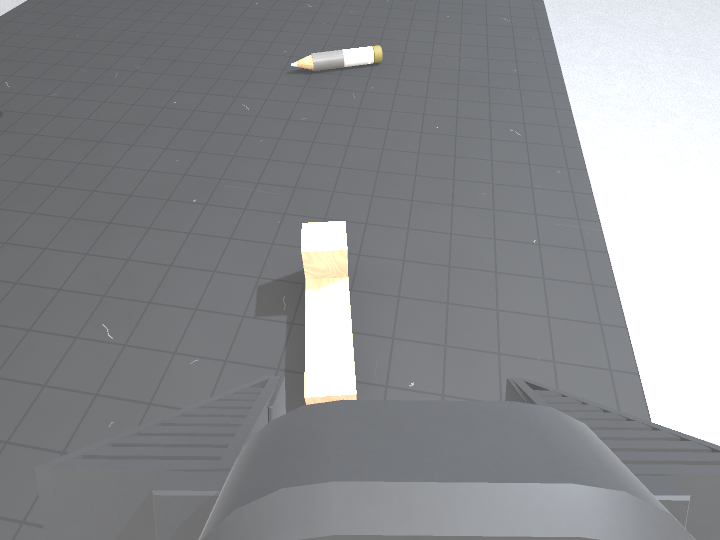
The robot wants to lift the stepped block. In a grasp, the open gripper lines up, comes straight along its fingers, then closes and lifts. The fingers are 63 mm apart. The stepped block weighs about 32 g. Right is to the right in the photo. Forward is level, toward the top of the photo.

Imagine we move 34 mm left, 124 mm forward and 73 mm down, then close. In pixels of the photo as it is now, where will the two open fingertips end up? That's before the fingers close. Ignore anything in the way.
(266, 249) and (372, 250)

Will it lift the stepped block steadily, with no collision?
Yes.

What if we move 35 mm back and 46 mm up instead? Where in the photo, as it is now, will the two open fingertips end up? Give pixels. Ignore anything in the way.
(224, 494) and (627, 498)

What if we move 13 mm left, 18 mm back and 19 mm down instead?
(242, 484) and (456, 486)
